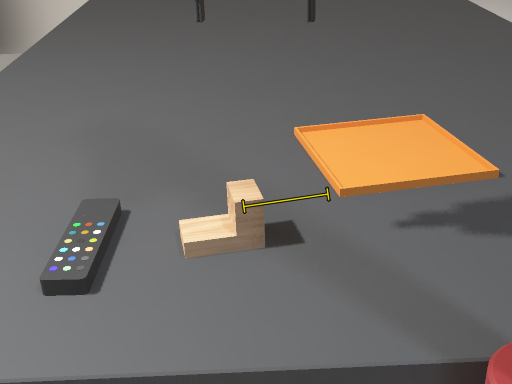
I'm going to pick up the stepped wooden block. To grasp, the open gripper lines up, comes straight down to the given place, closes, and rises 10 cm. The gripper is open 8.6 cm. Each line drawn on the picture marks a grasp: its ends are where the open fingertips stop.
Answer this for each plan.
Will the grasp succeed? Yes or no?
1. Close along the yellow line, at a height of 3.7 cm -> No
